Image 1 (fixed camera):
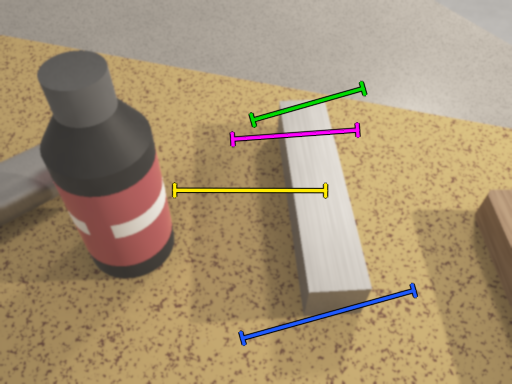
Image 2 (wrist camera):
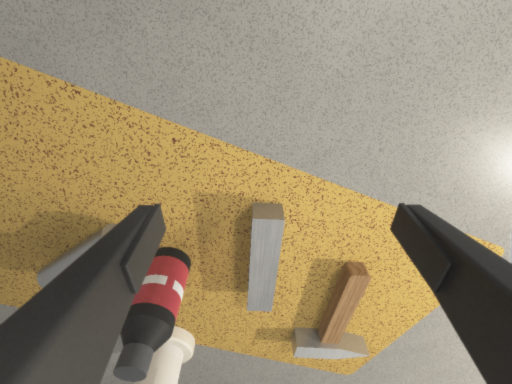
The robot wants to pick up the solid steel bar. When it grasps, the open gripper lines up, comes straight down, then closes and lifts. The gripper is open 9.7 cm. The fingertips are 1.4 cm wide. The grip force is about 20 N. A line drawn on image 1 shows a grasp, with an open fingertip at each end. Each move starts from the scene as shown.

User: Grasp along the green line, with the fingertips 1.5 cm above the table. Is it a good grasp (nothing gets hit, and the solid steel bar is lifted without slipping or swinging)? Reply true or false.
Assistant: false

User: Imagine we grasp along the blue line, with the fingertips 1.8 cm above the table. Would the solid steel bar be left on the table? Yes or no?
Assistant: Yes
